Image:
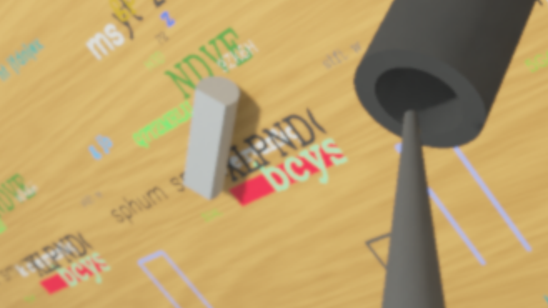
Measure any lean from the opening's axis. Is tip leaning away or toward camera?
away
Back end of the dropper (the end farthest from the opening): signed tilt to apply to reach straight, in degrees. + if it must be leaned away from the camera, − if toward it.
7°
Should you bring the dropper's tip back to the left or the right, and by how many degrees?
The right, 20°
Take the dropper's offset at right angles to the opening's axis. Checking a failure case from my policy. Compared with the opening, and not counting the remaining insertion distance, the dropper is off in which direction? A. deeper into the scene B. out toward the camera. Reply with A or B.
B
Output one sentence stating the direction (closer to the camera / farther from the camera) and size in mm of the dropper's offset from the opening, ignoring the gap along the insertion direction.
The dropper is 4.0 mm closer to the camera.
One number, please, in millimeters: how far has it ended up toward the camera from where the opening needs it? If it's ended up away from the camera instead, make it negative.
+4.0 mm
